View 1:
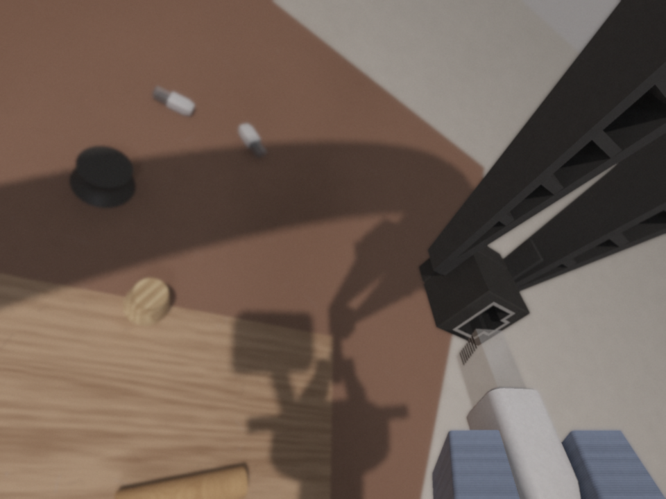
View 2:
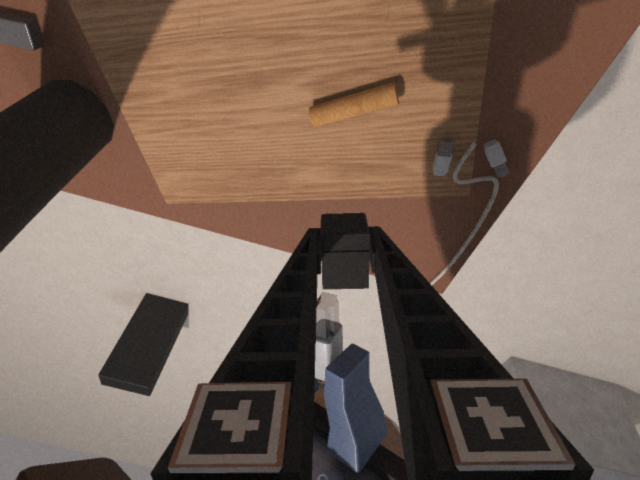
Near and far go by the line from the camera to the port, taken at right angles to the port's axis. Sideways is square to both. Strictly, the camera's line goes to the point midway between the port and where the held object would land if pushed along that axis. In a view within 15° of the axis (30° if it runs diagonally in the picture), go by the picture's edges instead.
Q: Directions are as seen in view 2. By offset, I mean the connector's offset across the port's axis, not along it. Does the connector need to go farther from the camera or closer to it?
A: Farther from the camera, by 1 mm.
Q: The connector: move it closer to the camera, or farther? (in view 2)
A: Farther
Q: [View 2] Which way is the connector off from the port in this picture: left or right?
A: left
